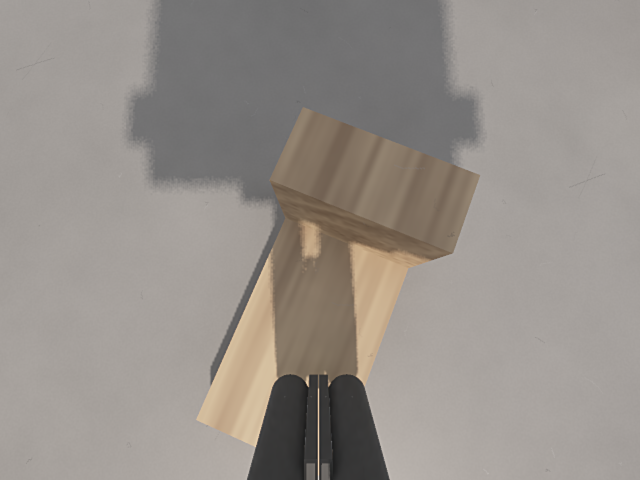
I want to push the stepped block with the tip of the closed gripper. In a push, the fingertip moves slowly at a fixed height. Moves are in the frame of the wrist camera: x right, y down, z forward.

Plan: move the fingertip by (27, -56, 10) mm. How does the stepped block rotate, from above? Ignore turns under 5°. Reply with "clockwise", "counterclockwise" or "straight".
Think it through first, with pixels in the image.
The push goes from (318, 405) to (405, 207).
In the image, it goes mostly up.
The center of mass is at (333, 274).
The push's line passes right of the center of mass.
Pushing up, right of the center of mass, turns it counterclockwise.
Answer: counterclockwise

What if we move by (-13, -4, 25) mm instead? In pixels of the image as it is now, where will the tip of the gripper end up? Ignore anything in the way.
(281, 360)

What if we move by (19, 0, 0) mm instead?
(386, 405)
